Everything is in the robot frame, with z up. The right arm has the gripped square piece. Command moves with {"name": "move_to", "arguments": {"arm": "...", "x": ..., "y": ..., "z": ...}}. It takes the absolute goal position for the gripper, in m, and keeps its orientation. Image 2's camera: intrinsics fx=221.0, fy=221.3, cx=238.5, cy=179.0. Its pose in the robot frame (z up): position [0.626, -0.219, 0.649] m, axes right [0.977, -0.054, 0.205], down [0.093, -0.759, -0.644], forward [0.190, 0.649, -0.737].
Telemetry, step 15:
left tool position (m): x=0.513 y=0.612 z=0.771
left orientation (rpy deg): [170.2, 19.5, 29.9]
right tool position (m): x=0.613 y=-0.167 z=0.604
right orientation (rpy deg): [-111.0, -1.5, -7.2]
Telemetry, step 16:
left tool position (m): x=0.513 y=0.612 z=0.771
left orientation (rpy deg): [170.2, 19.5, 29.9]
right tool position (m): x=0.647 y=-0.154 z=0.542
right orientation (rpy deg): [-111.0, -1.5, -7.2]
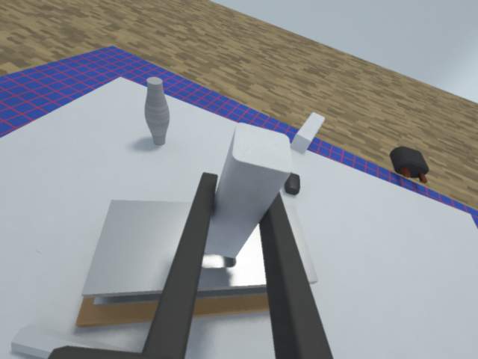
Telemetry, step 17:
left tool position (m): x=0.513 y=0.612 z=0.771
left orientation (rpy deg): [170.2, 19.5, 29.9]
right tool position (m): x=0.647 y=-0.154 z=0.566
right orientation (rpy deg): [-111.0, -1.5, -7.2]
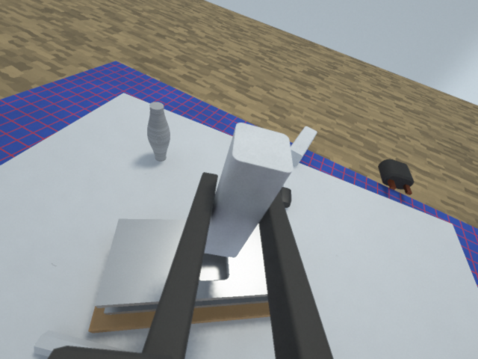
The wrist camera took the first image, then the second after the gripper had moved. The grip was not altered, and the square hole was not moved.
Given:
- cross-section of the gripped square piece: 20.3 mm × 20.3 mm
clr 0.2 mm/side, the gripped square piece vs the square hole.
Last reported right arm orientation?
[-111.0, -1.5, -7.2]
